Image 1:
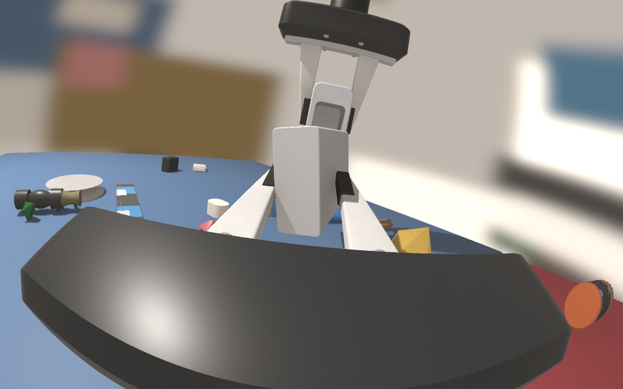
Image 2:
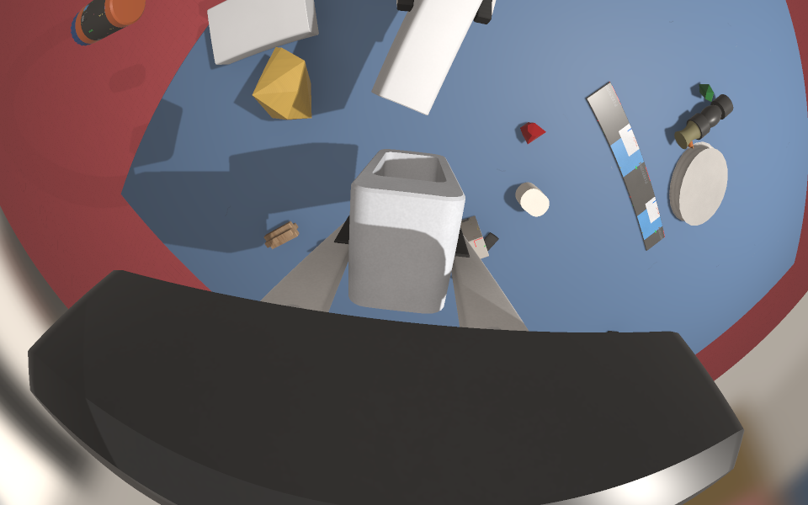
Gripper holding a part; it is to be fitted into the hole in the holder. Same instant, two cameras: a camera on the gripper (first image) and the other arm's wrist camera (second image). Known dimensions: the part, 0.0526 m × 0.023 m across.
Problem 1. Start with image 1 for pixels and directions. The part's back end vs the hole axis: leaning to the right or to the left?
Left

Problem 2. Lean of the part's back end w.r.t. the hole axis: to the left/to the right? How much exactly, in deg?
Left, 16.9°

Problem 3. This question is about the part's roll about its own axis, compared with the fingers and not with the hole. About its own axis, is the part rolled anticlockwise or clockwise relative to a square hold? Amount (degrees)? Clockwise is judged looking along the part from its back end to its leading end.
Anticlockwise, 7.7°

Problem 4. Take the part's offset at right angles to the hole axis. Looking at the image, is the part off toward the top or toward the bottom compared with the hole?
It's off toward the bottom of the image.

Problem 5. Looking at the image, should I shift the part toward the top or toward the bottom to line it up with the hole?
Shift it toward the top of the image.

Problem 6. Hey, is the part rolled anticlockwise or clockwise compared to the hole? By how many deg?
Anticlockwise, 12.7°

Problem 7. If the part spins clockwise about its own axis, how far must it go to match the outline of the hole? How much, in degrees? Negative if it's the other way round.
12.7
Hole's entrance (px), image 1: (325, 133)
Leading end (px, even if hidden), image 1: (334, 163)
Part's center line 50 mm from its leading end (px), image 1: (317, 172)
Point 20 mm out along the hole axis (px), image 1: (326, 134)
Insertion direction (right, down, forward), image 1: [0.02, -0.29, 0.96]
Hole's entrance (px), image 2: (411, 163)
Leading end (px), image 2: (395, 101)
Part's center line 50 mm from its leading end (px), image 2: (435, 15)
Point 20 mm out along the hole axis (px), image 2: (416, 119)
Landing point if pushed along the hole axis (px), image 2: (390, 154)
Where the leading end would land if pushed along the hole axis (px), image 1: (332, 158)
